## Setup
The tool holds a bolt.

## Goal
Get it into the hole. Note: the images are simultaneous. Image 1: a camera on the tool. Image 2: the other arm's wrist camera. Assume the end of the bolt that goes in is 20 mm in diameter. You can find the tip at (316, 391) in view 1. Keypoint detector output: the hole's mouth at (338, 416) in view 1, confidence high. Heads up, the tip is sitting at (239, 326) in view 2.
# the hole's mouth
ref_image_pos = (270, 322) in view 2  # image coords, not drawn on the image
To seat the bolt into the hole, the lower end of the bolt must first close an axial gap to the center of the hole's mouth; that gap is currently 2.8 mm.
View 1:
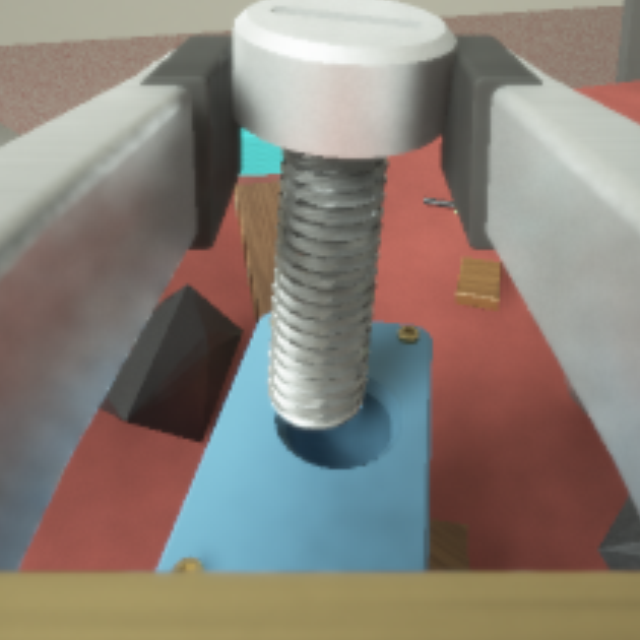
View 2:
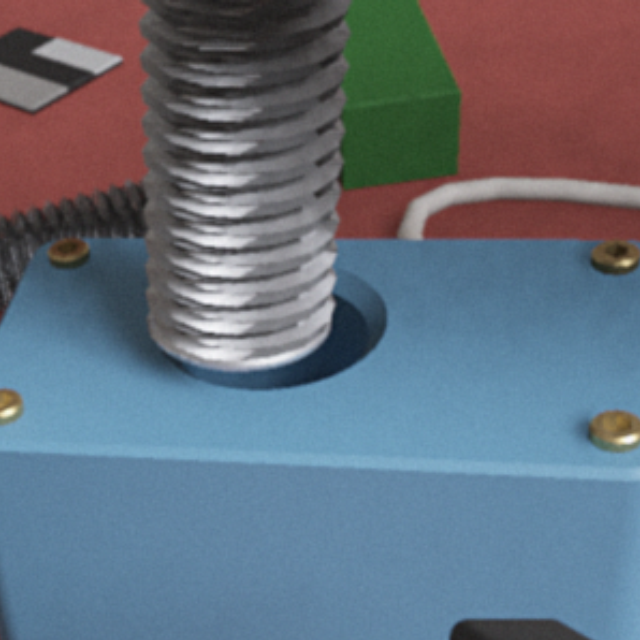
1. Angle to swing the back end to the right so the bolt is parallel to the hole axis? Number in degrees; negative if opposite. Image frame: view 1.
-3
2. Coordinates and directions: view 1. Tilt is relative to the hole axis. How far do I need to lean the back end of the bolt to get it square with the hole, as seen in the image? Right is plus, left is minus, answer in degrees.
-3°
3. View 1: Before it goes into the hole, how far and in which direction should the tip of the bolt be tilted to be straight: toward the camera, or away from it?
4° toward the camera
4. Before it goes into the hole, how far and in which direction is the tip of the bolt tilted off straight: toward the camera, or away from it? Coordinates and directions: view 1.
4° away from the camera
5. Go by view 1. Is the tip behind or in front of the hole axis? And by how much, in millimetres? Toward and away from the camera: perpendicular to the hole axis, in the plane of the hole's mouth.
3.2 mm behind
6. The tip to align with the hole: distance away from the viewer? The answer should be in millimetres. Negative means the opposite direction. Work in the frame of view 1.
-3.2
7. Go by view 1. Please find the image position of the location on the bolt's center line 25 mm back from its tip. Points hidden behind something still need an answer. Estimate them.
(324, 284)
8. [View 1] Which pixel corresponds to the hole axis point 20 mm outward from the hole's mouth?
(340, 325)
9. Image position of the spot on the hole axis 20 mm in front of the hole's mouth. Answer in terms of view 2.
(262, 157)
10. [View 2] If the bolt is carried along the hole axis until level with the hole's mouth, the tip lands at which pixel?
(240, 347)
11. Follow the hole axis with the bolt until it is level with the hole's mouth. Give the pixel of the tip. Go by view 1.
(316, 403)
